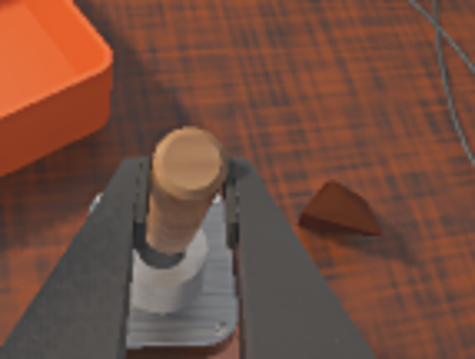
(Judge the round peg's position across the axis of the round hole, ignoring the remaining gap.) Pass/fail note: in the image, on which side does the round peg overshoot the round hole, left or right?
Right
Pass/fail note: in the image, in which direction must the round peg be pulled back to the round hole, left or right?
Left
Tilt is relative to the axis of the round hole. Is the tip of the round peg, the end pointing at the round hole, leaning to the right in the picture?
No
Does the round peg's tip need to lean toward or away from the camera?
It needs to lean toward the camera.
